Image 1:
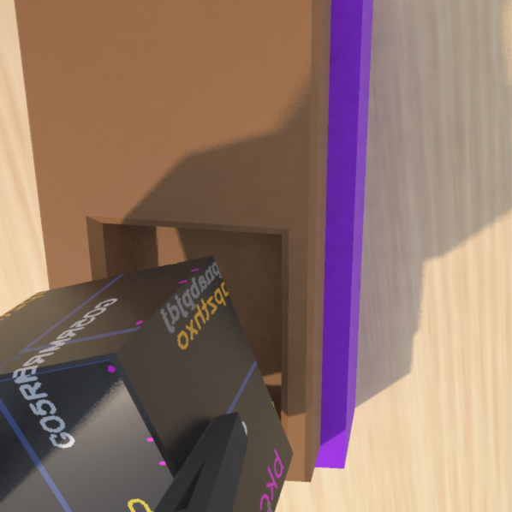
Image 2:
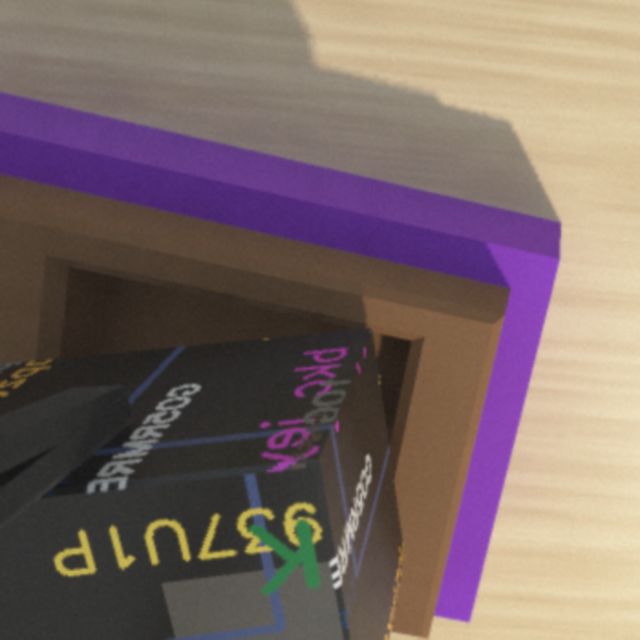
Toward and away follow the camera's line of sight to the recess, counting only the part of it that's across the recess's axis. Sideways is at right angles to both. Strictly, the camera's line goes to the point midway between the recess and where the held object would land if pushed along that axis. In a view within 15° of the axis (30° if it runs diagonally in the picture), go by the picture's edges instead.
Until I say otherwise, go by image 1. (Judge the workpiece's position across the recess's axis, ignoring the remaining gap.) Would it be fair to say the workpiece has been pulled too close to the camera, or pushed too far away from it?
pushed
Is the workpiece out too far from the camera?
Yes
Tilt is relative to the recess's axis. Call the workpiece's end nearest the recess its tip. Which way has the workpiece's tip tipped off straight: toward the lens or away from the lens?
Toward the lens, by 5.2°.
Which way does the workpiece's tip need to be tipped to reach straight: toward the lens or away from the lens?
Away from the lens, by 5.2°.
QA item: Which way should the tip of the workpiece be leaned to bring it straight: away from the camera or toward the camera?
The tip should be leaned 5.2° away from the camera.
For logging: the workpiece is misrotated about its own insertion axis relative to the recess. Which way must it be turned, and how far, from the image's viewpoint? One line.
clockwise 17.1 degrees
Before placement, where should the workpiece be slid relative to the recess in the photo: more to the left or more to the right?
It should be slid more to the left.
